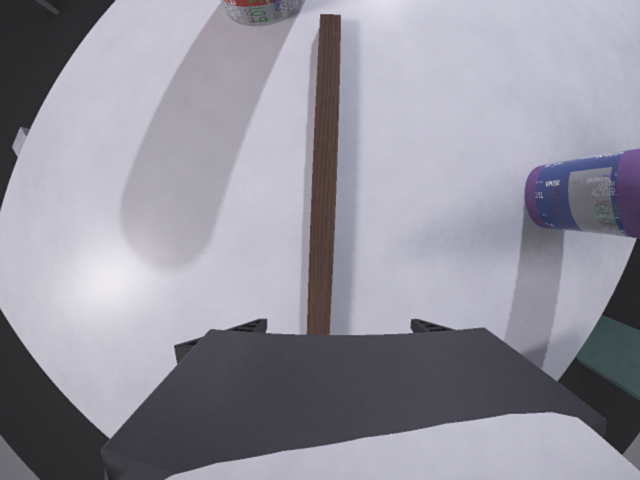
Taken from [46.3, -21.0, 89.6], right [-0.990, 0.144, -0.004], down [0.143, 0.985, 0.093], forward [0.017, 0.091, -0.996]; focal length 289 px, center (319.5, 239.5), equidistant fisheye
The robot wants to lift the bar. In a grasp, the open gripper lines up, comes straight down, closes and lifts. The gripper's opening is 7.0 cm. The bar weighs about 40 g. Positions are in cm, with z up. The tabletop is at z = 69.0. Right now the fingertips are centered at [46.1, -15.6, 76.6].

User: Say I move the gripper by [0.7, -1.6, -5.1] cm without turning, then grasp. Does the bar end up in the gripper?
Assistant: No.

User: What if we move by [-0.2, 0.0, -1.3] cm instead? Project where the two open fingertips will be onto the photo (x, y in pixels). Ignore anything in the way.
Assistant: [274, 313] and [406, 314]

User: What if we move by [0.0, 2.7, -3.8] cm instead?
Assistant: [286, 339] and [395, 338]
